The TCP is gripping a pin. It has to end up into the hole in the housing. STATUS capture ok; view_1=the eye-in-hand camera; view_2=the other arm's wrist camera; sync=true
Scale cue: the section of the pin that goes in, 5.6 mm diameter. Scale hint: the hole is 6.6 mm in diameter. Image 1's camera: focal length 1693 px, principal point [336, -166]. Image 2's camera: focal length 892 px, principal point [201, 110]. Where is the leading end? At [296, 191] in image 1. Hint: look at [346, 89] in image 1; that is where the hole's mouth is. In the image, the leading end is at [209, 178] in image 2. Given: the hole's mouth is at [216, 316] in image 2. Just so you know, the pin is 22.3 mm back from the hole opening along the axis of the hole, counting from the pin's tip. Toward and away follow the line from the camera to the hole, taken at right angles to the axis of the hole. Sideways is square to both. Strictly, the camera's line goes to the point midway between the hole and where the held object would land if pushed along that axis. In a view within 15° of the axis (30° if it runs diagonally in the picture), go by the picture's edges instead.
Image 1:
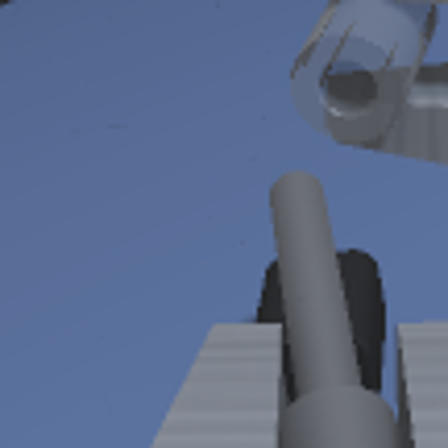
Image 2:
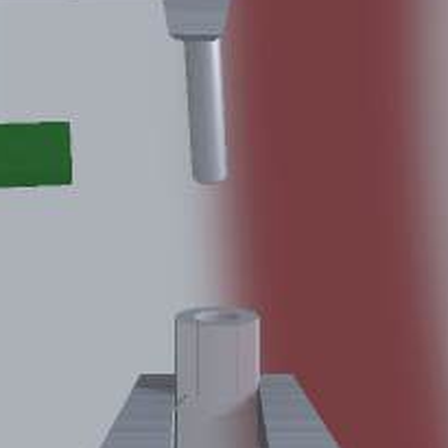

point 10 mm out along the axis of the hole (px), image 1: [327, 128]
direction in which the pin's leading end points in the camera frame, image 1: [-0.11, -0.34, 0.93]
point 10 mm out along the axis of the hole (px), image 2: [216, 254]
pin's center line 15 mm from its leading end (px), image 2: [205, 91]
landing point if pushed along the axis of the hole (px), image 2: [209, 315]
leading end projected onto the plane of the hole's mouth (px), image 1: [342, 97]

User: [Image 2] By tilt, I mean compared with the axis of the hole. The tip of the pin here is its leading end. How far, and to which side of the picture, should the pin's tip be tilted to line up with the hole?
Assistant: 3° to the left

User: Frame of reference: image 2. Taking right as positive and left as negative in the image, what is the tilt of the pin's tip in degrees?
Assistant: 3°

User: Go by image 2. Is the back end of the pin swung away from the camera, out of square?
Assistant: No

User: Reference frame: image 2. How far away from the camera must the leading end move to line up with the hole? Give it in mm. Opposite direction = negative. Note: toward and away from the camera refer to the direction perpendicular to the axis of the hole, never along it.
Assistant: -0.5

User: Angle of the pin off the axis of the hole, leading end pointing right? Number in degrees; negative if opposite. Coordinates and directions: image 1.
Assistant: -19

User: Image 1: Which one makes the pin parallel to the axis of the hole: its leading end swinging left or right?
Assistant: right
